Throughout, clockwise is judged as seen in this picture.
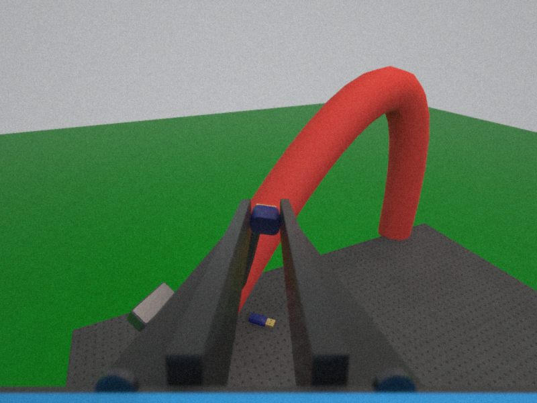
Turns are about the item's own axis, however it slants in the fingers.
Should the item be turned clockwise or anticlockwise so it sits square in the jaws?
Anticlockwise
